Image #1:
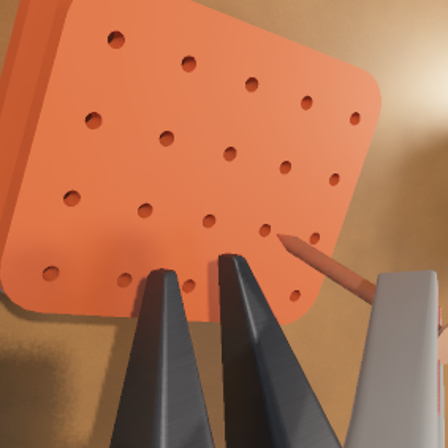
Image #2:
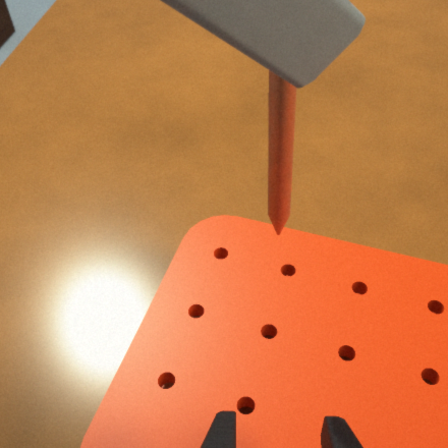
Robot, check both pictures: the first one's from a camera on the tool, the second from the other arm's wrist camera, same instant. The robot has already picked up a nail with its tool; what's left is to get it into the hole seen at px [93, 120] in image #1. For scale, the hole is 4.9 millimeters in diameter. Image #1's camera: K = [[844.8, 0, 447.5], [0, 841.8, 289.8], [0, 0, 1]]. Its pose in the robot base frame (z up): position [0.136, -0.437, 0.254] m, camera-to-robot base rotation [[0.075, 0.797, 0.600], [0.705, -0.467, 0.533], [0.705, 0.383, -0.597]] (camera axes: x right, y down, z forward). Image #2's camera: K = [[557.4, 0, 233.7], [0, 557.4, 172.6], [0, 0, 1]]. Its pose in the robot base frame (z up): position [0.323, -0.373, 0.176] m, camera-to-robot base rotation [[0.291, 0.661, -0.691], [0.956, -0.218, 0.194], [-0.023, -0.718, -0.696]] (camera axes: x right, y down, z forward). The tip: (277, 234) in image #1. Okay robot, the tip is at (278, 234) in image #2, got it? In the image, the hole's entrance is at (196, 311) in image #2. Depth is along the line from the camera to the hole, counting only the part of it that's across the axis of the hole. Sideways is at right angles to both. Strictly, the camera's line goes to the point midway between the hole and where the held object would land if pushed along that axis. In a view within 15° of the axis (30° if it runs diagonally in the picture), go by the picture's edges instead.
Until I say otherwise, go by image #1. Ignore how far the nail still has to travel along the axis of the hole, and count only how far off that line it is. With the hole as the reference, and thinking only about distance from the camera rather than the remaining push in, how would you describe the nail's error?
Further from the camera than the target
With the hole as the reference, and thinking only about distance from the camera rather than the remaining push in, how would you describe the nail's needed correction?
Closer to the camera
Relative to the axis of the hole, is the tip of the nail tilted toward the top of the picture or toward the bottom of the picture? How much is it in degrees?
1° up
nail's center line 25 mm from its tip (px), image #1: (336, 271)
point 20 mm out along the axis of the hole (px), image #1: (128, 140)
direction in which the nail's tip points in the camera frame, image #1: [-0.69, -0.40, 0.60]
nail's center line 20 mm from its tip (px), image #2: (280, 165)
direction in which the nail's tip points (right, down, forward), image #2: [0.04, 0.71, 0.71]
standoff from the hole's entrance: 57 mm
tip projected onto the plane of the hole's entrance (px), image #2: (271, 363)
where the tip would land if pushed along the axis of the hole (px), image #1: (168, 170)
